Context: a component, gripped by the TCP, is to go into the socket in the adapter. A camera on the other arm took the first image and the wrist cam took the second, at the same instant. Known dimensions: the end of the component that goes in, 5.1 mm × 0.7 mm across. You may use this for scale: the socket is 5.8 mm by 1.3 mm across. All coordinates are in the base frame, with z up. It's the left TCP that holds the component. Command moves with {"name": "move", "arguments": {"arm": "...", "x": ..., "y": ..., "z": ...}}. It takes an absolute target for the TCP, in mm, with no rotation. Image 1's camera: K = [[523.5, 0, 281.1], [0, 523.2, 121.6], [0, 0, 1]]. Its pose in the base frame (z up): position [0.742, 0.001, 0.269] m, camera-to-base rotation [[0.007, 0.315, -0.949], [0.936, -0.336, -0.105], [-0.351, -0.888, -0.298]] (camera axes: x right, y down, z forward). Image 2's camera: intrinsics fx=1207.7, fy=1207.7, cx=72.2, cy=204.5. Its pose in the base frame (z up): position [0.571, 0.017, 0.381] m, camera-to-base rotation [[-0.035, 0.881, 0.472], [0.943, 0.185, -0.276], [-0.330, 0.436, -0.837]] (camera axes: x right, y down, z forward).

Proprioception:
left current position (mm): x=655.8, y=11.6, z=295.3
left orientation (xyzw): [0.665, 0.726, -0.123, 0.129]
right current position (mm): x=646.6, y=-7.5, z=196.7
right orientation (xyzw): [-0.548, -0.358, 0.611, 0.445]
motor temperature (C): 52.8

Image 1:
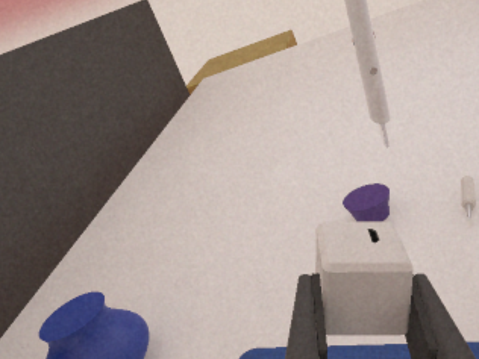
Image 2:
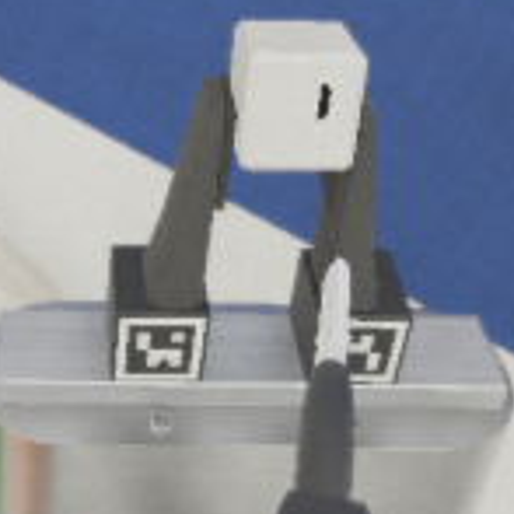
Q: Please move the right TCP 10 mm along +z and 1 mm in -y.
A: {"name": "move", "arguments": {"arm": "right", "x": 646.6, "y": -8.5, "z": 206.7}}

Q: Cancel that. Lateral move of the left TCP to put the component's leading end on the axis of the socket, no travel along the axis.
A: {"name": "move", "arguments": {"arm": "left", "x": 641.1, "y": 13.2, "z": 294.3}}
